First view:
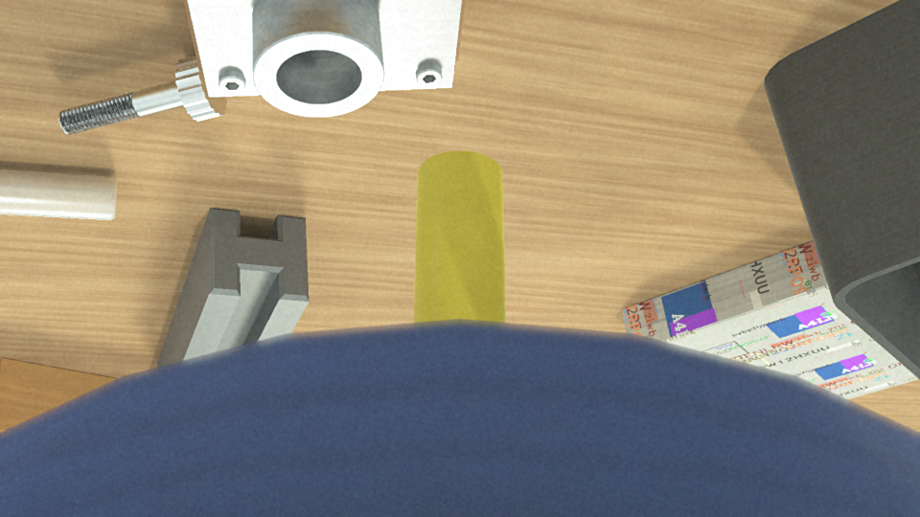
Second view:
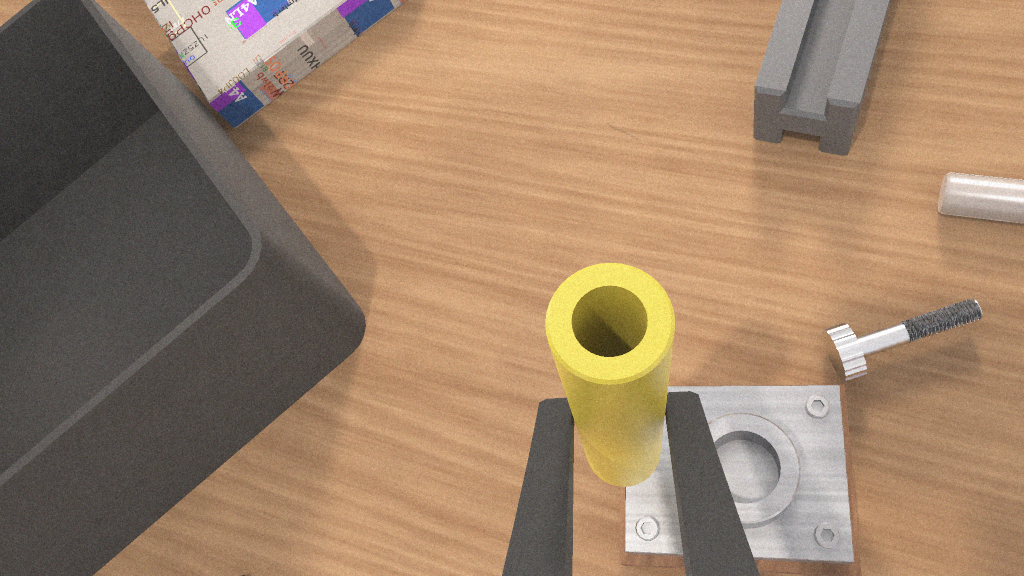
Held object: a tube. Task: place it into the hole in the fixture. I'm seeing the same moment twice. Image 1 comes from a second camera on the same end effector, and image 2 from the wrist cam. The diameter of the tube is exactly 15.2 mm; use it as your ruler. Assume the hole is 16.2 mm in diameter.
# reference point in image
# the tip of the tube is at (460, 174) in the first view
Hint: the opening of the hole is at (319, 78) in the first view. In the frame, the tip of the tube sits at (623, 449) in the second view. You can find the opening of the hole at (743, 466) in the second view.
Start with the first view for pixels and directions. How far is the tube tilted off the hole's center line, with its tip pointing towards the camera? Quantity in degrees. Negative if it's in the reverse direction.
1
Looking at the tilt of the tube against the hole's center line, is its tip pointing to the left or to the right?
Right
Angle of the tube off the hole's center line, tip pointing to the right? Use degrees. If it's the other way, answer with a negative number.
6
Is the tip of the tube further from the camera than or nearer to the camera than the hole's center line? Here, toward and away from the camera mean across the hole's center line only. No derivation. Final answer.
Further
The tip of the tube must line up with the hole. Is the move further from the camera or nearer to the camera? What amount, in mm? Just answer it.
Nearer, 1.1 mm
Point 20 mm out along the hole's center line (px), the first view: (324, 166)
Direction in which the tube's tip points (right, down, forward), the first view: [0.00, -0.88, 0.47]
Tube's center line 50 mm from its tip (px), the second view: (616, 386)
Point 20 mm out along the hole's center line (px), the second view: (743, 451)
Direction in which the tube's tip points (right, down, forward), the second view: [0.14, 0.37, 0.92]
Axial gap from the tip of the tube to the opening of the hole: 23.5 mm
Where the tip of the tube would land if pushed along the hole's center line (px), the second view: (636, 467)
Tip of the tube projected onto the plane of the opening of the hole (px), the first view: (446, 71)
